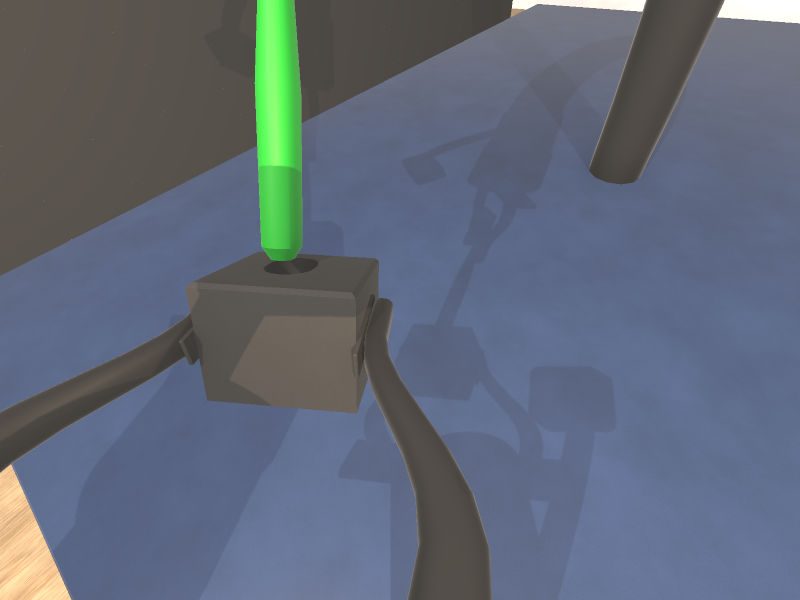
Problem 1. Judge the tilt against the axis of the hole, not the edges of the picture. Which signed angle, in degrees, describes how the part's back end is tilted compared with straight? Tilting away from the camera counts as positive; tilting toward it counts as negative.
+4.7°
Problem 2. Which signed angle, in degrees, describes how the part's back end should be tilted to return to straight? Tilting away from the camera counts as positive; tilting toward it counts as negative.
-4.7°
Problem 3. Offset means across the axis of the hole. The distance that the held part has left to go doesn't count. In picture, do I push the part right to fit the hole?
Yes
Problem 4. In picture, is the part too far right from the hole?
No
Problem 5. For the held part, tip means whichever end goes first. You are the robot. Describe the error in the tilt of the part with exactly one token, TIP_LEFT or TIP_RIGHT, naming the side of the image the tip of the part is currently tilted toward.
TIP_LEFT
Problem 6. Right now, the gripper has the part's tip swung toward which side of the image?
Left
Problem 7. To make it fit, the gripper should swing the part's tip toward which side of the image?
Right
